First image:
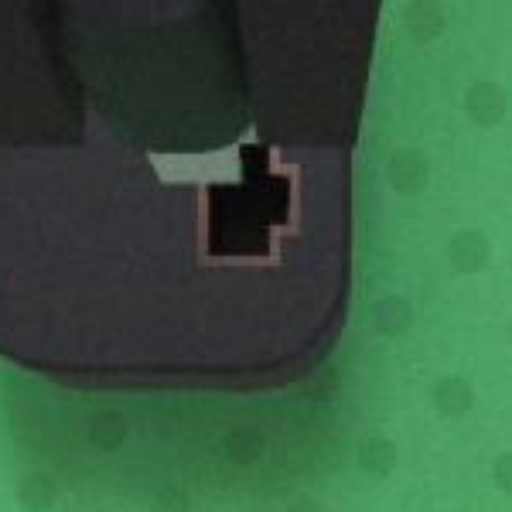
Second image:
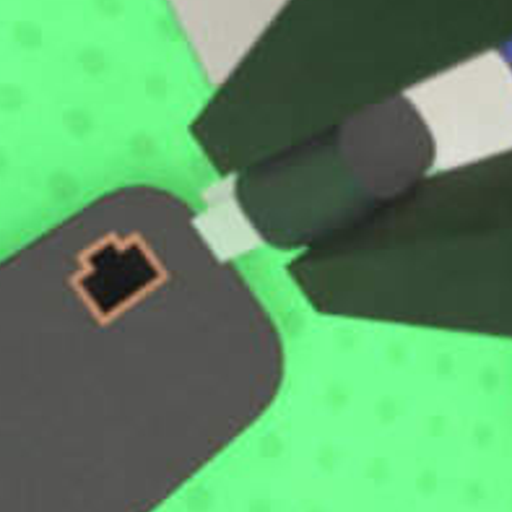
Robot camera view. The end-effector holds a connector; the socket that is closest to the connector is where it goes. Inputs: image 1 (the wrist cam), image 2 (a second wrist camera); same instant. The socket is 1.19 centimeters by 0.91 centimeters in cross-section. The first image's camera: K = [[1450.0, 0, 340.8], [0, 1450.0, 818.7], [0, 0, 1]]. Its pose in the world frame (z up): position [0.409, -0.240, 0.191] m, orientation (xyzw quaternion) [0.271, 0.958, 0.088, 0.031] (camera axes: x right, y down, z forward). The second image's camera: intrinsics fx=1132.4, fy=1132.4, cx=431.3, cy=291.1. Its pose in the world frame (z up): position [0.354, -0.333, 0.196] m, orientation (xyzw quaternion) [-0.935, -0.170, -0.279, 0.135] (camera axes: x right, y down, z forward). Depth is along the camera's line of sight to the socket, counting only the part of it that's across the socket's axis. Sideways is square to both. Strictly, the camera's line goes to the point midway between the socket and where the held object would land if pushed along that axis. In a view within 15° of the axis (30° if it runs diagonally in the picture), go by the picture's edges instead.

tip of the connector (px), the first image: (200, 109)
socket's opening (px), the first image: (238, 200)
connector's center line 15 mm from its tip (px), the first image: (178, 48)
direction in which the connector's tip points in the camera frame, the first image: [0.01, -0.18, 0.98]
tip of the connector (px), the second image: (237, 218)
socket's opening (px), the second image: (119, 278)
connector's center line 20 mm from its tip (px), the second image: (309, 183)
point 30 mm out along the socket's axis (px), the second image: (193, 242)
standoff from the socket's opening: 4.1 cm
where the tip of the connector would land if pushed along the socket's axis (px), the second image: (128, 271)
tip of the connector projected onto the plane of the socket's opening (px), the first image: (239, 218)

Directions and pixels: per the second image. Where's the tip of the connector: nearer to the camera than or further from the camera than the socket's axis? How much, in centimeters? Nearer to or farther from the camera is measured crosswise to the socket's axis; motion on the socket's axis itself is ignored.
0.2 cm further
